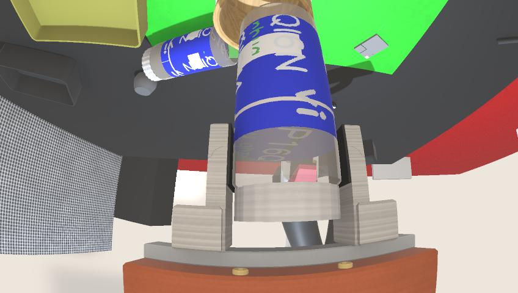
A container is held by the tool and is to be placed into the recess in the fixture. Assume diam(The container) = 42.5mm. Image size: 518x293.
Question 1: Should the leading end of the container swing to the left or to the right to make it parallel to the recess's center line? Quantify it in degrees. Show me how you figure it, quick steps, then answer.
Leading end at (278, 29)
50 mm back along its center line: (283, 104)
If it were straight, that would be at (276, 105)
The difference has a component of 6.6 px to the right
At about 2.23 px/mm, that's 6.6 / 2.23 = 3.0 mm
Its rear end leans asin(3.0 / 50) = 3° that way, so its leading end points to the left
Answer: 3 deg right
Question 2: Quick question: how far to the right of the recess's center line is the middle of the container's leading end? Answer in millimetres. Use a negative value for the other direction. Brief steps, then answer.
Leading end at (278, 29), recess at (263, 24)
Gap along the axis ≈ 2.5 mm
Pushed straight in, it lands at (278, 27)
Its miss has a component of 15.3 px to the right
Scale that way ≈ 1.76 px/mm
Offset = 15.3 / 1.76 = 8.7 mm
Answer: 8.7
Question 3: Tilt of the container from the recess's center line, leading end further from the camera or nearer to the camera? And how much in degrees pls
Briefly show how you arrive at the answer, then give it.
Leading end at (278, 29)
50 mm back along its center line: (283, 104)
If it were straight, that would be at (276, 105)
The difference has a component of 1.5 px nearer to the camera
At about 1.06 px/mm, that's 1.5 / 1.06 = 1.4 mm
Its rear end leans asin(1.4 / 50) = 2° that way, so its leading end points further from the camera
Answer: 2 deg further
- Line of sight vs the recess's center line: 41 deg
